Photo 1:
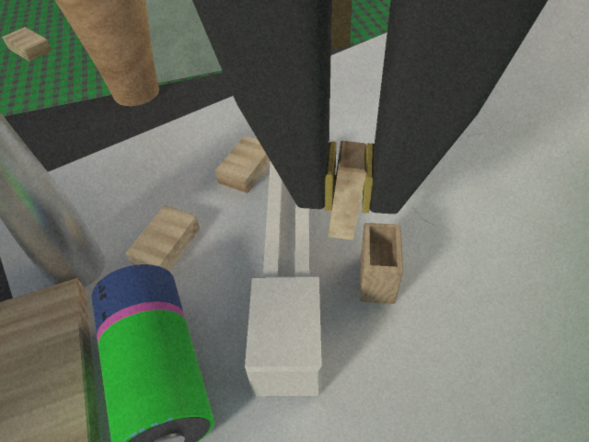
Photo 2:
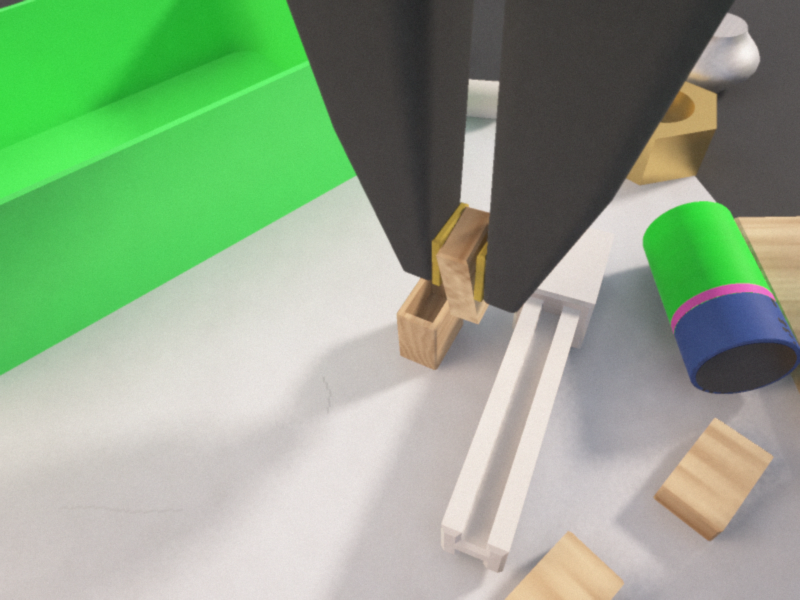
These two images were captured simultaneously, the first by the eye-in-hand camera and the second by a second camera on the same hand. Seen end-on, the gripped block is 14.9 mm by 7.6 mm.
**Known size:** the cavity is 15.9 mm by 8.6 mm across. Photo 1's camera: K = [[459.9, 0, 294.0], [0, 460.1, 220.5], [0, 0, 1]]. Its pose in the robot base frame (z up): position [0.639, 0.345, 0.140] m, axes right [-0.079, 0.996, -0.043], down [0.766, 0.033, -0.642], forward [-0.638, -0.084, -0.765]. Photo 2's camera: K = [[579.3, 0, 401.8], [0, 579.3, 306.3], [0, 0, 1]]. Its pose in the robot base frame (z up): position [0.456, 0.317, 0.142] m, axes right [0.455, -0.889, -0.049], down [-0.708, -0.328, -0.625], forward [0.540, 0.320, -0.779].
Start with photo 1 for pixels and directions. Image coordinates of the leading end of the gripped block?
(341, 223)

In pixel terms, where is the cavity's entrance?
(383, 245)

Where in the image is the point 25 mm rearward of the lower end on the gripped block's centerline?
(352, 157)

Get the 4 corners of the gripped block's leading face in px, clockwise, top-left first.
(332, 209), (352, 211), (350, 239), (330, 237)

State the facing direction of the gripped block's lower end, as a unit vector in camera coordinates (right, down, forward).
[-0.06, 0.75, 0.66]

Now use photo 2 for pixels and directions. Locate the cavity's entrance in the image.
(431, 296)

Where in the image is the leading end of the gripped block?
(477, 297)

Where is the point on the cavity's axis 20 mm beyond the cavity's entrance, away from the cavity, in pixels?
(430, 245)

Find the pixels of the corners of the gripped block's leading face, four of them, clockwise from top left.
(477, 273), (499, 280), (477, 322), (454, 314)

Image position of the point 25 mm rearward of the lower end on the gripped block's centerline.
(466, 235)

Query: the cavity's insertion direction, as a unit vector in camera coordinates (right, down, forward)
[0.05, 0.63, 0.78]

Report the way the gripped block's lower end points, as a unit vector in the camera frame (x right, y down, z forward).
[0.20, 0.53, 0.82]

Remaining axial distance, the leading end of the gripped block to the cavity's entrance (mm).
8.5 mm

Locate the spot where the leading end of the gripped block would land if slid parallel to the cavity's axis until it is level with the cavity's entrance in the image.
(475, 317)

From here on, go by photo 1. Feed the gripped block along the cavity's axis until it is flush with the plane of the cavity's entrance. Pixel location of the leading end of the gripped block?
(340, 240)

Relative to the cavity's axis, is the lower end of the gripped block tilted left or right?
left

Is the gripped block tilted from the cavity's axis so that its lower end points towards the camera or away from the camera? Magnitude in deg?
towards, 10°

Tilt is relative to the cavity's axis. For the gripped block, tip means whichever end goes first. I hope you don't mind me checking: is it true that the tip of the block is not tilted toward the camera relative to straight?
No

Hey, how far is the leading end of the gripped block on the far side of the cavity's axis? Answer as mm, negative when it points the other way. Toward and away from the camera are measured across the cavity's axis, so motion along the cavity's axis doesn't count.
0.2

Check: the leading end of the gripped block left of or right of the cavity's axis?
left

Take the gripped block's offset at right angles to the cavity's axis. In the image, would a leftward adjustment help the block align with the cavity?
No

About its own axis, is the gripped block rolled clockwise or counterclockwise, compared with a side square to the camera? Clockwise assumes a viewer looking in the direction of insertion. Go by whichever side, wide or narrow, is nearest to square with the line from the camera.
counterclockwise

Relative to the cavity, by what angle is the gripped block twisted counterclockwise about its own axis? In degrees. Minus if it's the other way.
-1

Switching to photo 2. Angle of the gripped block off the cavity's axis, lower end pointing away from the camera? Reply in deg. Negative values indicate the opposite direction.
7

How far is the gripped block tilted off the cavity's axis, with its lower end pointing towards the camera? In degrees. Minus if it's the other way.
-7
